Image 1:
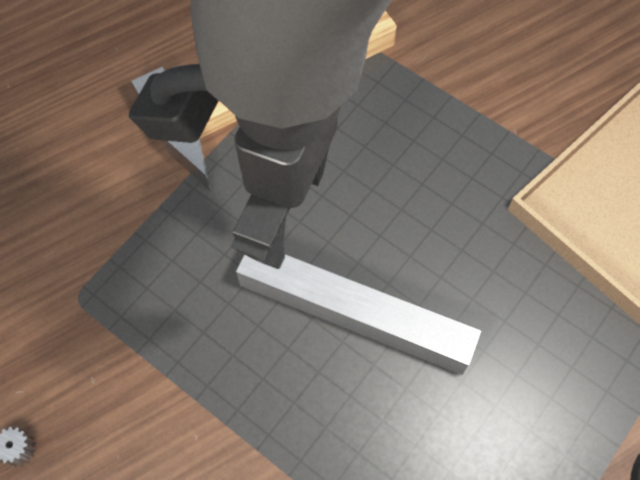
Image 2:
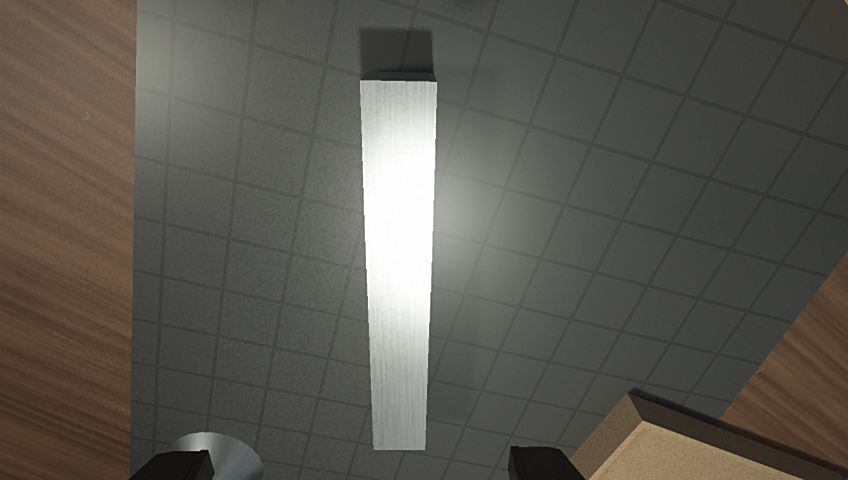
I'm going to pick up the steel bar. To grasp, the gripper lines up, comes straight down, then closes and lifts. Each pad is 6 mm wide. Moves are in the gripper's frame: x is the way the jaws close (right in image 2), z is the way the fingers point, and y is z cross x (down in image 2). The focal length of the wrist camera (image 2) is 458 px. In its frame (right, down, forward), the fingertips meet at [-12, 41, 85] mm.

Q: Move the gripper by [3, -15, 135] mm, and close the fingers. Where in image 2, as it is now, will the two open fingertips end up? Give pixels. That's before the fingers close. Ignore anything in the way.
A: [334, 168] and [459, 168]

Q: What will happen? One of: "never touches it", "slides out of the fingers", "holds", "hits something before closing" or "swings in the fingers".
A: swings in the fingers
